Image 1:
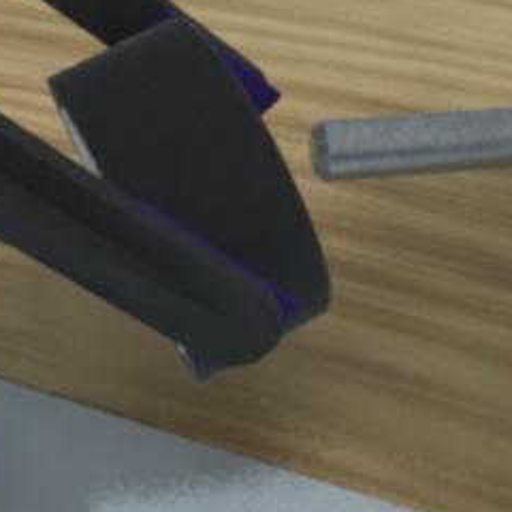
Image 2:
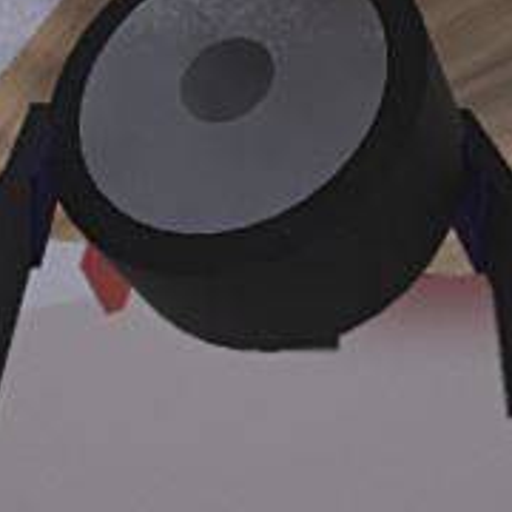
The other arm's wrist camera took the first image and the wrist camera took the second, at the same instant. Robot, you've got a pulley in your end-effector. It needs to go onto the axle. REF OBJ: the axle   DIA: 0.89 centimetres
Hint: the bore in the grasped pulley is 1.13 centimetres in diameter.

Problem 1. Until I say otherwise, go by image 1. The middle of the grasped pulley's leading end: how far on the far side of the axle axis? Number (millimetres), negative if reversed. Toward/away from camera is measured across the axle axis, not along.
-1.9
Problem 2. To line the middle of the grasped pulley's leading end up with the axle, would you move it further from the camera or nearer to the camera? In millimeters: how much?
1.9 mm further
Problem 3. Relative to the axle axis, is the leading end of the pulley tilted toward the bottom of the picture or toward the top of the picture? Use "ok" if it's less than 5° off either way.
up
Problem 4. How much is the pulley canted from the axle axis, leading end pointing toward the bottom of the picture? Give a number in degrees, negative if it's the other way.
-22.9
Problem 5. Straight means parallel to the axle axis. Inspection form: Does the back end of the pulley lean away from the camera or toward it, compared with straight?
The back end leans 4.5° toward the camera.
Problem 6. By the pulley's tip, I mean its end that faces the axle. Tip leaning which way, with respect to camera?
Away from the camera.
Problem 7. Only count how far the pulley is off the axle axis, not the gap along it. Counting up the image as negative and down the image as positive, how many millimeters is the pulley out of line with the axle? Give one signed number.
+0.8 mm
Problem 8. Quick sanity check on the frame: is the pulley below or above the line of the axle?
Below
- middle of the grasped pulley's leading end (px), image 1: x=249, y=162
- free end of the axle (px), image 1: x=312, y=152
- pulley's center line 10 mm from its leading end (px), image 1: x=185, y=195
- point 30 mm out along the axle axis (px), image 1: x=100, y=167
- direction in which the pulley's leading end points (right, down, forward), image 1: [0.87, -0.43, 0.25]
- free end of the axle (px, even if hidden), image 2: x=300, y=181
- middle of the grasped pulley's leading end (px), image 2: x=282, y=167
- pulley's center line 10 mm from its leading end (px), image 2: x=256, y=125
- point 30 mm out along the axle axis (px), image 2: x=295, y=115
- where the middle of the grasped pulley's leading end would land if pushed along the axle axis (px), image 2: x=285, y=185
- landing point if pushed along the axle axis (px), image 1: x=315, y=157
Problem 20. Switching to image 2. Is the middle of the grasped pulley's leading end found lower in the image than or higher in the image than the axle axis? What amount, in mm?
0.4 mm lower
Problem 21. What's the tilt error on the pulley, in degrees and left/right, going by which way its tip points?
16.1° right
